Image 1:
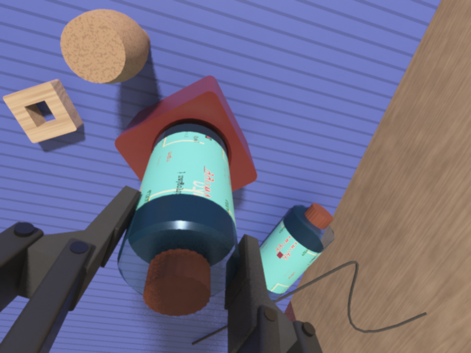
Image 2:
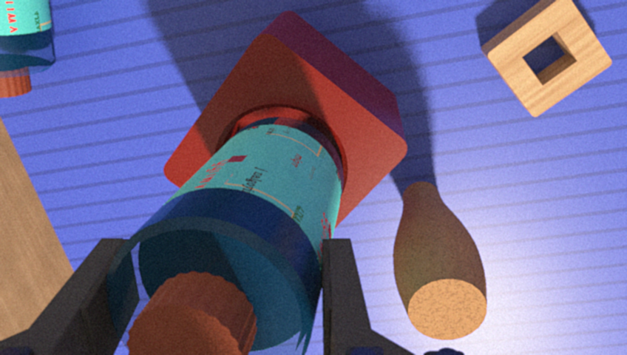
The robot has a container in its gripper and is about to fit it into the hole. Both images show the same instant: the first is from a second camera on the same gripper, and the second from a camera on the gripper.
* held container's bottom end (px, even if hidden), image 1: (190, 156)
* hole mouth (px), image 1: (192, 157)
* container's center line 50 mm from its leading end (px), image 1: (186, 203)
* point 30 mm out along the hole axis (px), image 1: (189, 177)
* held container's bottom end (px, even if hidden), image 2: (282, 175)
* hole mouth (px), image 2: (280, 168)
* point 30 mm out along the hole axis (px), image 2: (267, 204)
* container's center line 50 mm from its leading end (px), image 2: (250, 233)
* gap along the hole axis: 3.4 mm
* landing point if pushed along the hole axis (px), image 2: (283, 172)
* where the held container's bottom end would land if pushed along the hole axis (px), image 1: (190, 154)

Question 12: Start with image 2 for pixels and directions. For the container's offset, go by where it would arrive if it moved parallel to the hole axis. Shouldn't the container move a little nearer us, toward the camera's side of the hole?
Yes

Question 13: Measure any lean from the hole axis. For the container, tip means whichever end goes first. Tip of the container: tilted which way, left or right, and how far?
4° to the right

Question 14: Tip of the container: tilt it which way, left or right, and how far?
4° to the left

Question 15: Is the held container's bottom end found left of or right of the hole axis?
right

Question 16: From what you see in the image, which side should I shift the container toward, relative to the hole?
The left

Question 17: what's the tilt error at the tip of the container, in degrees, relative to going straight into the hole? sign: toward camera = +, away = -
-4°

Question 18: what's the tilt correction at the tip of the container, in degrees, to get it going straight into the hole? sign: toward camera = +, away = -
+4°
